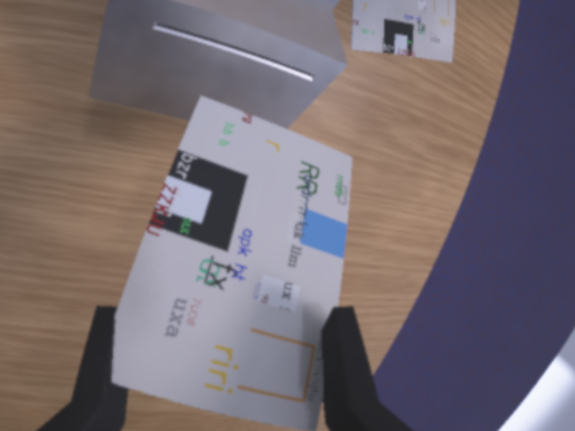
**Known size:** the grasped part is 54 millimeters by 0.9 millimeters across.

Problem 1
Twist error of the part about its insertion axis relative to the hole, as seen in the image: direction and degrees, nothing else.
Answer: counterclockwise 8°

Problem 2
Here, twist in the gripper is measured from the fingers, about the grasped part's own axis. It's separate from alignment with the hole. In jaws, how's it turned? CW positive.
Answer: +16°

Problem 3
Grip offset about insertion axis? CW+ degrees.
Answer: +16°

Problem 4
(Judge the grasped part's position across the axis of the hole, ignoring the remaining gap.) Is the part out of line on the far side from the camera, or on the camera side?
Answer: On the far side from the camera, 17.9 mm.

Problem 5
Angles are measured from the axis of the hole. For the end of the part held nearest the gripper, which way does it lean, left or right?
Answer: left

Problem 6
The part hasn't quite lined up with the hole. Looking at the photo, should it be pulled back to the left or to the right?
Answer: It should be pulled back to the left.

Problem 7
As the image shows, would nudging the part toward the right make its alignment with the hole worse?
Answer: Yes

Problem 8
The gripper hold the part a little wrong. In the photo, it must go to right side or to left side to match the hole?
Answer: Left side

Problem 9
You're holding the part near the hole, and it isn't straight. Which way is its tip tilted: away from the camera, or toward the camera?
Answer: away

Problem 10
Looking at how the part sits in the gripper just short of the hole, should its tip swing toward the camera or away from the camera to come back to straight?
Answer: Its tip should swing 7° toward the camera.
